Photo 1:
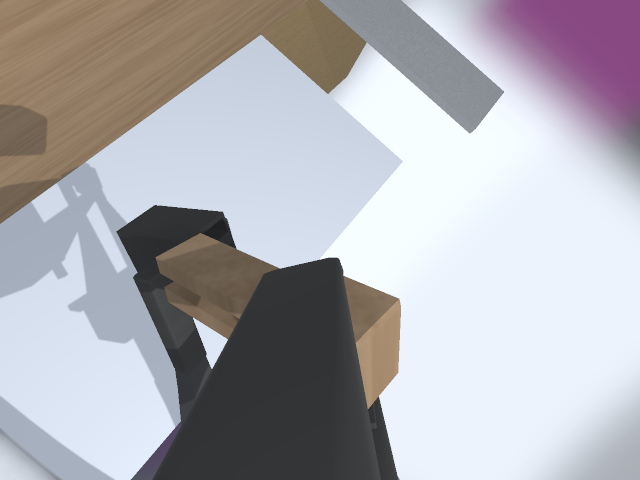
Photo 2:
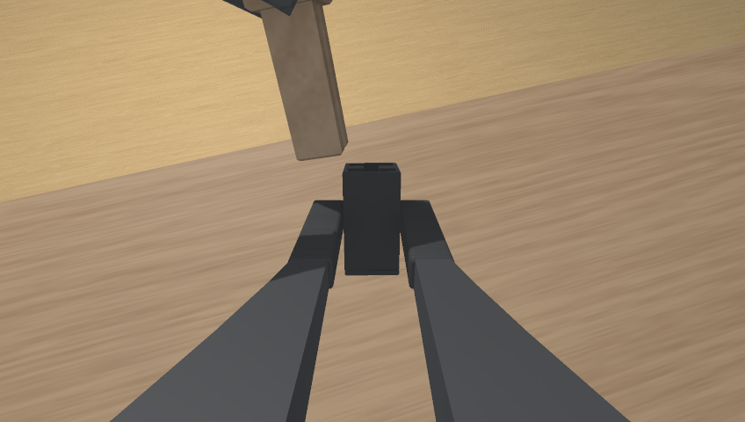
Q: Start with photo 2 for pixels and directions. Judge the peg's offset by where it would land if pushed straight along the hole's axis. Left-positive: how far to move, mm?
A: -14.9 mm
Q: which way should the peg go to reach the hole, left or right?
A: right
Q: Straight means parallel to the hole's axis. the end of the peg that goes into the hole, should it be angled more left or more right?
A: left
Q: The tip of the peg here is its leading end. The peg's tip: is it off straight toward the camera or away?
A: Away, by 6.1°.
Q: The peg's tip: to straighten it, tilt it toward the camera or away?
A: Toward, by 6.1°.
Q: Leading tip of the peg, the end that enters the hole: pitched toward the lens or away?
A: Away
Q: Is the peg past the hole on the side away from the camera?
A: Yes
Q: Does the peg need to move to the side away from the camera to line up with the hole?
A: No
